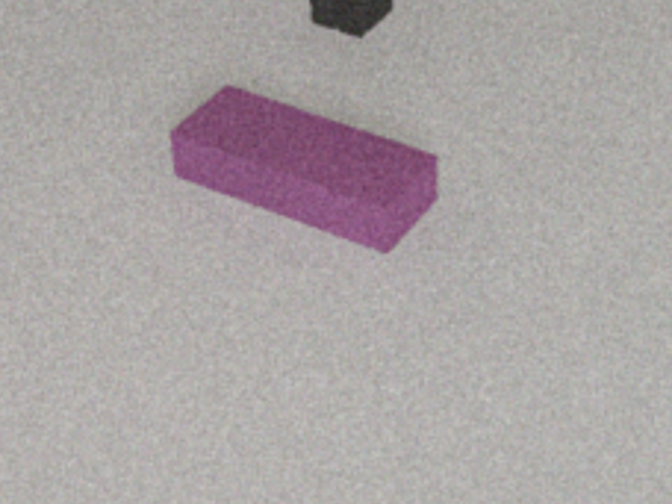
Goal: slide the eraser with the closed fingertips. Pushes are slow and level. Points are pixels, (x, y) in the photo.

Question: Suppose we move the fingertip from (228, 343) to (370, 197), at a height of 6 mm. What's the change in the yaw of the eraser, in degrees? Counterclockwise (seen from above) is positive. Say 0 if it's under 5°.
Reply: 28
